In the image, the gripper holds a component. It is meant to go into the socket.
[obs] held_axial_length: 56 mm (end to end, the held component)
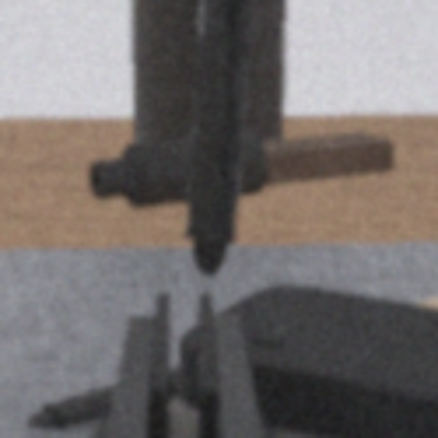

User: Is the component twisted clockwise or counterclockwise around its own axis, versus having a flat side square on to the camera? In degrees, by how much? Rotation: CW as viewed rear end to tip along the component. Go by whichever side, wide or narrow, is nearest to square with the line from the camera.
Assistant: Unclear from this view: probably between 46 degrees clockwise and 6 degrees counterclockwise. I'd look again from closer, or from another side.
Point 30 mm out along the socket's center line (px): (274, 102)
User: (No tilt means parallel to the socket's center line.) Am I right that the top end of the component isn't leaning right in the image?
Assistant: No
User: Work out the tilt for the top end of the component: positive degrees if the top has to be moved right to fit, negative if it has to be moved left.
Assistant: -3°
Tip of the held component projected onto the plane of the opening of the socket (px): (207, 333)
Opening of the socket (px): (267, 343)
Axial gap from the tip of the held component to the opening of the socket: 7.8 mm
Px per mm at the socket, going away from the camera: 2.7
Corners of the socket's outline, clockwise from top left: (247, 343), (255, 338), (287, 344), (279, 349)
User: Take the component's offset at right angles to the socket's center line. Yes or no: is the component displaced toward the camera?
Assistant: No
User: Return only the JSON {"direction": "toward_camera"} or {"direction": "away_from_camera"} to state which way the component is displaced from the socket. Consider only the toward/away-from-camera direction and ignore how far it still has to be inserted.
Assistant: {"direction": "away_from_camera"}
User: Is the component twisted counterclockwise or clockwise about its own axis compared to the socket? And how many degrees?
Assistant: Unclear from this view: probably between 26 degrees clockwise and 26 degrees counterclockwise. I'd look again from closer, or from another side.
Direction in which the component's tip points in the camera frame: [-0.07, 0.95, 0.30]
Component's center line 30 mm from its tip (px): (225, 29)
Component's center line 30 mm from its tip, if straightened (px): (210, 29)
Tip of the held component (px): (207, 275)
